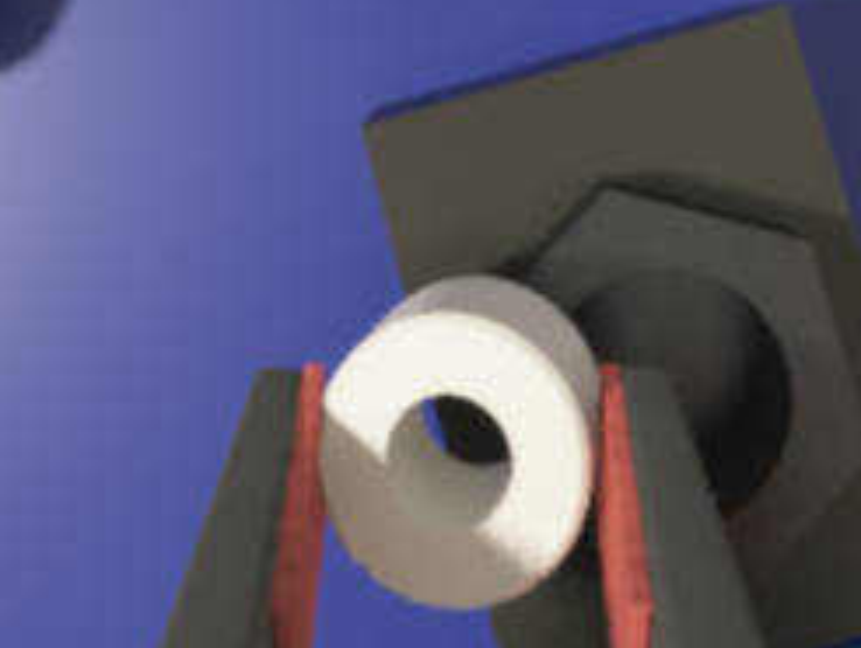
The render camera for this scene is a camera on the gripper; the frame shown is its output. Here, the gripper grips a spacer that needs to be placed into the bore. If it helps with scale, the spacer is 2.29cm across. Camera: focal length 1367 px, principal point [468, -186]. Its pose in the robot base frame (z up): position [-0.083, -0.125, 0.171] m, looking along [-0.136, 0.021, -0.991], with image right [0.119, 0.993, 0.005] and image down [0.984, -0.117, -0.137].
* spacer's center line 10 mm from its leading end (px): [460, 440]
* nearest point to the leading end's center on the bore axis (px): [673, 408]
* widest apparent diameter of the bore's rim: 264 px
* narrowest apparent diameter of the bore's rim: 249 px
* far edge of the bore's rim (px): [705, 526]
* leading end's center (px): [478, 405]
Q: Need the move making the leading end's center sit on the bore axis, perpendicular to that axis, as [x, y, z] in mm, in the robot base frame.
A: [2.4, 17.8, 0.0]
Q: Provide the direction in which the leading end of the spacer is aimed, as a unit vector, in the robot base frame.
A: [0.01, 0.17, -0.99]
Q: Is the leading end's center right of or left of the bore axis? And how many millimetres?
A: 17.2 mm left
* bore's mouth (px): [667, 397]
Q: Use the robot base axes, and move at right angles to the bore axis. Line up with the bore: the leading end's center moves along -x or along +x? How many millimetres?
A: 2.4 mm +x
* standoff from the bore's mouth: 3.5 mm
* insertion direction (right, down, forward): [0.00, 0.14, 0.99]
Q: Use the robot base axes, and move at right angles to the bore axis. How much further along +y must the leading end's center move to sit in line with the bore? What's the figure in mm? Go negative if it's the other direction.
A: 17.8
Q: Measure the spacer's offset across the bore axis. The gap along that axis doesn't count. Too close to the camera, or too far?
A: Too close.
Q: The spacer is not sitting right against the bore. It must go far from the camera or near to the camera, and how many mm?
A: Far from the camera, by 5.2 mm.
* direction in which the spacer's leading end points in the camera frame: [0.17, 0.13, 0.98]
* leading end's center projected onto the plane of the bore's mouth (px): [478, 395]
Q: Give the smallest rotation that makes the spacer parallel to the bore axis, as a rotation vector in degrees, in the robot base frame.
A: [-10, 1, 0]
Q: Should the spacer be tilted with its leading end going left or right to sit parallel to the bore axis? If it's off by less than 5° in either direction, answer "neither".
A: left
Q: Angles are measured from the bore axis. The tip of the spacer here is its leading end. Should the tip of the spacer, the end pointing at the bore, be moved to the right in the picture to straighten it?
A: No
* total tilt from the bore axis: 10°
